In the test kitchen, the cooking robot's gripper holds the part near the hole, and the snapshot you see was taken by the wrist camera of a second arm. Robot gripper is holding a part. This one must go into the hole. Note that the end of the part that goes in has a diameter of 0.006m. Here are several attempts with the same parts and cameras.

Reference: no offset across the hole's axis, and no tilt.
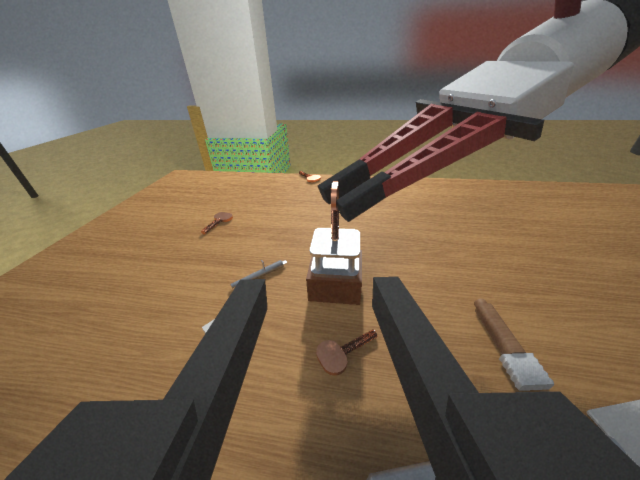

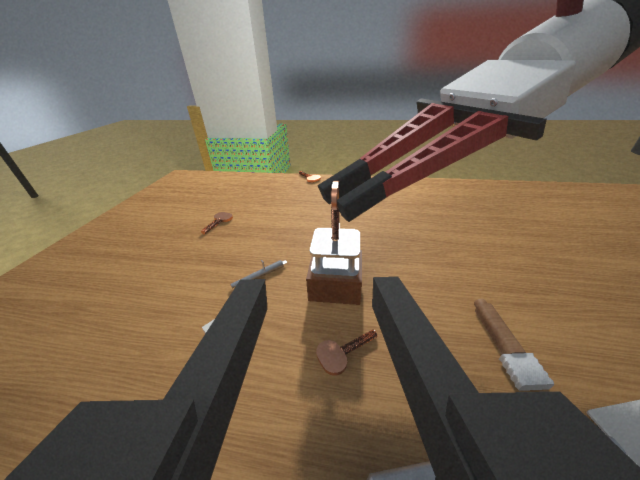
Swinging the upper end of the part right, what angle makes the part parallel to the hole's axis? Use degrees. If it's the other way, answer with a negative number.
0

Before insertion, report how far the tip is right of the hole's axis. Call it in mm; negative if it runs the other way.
0.2

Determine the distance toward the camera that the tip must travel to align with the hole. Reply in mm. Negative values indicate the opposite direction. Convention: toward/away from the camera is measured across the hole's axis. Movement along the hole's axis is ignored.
-1.2

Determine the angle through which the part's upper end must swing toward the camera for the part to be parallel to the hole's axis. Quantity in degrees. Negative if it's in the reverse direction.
0
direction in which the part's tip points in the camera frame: [0.03, 0.81, 0.58]

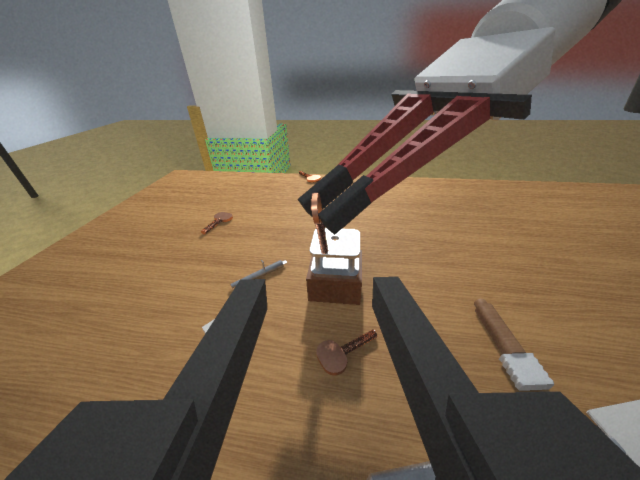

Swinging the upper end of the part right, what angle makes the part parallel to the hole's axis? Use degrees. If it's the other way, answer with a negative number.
7

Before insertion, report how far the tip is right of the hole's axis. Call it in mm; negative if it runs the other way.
-7.5

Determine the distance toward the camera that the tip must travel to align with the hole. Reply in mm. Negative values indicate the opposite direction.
-16.9

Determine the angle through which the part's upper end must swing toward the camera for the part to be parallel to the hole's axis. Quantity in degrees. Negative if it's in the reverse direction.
0
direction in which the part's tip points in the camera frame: [0.15, 0.80, 0.58]

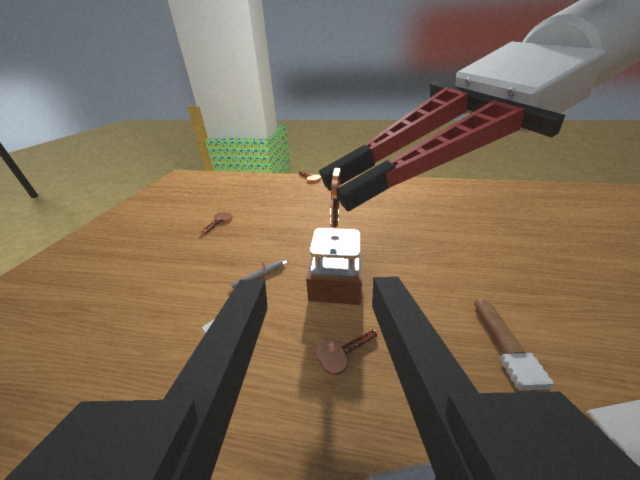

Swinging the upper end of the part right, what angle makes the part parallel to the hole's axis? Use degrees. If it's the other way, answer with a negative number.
-3

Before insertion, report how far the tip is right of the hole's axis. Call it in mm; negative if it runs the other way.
-0.8

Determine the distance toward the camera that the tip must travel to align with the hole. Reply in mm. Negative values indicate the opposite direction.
1.7

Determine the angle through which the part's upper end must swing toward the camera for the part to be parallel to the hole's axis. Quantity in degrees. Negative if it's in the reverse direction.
-5
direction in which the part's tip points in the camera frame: [-0.01, 0.76, 0.65]

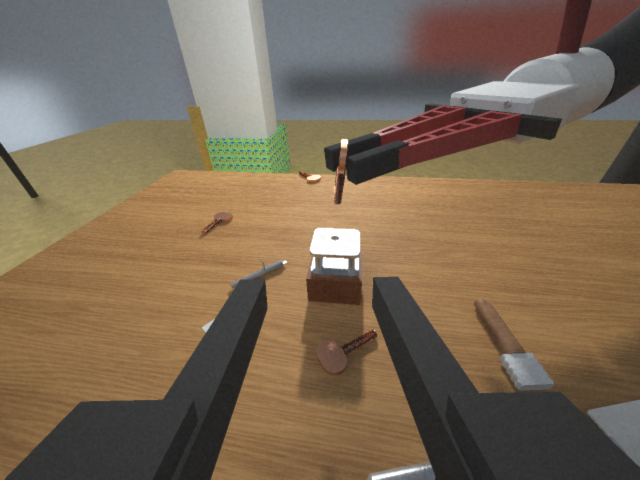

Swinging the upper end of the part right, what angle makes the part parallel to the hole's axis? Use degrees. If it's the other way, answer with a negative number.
-5

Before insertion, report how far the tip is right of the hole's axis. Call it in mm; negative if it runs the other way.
1.4

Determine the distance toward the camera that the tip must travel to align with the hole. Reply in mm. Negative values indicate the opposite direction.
0.7

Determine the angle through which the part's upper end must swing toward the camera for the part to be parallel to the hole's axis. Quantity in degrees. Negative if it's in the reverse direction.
-12
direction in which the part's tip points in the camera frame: [-0.05, 0.67, 0.74]
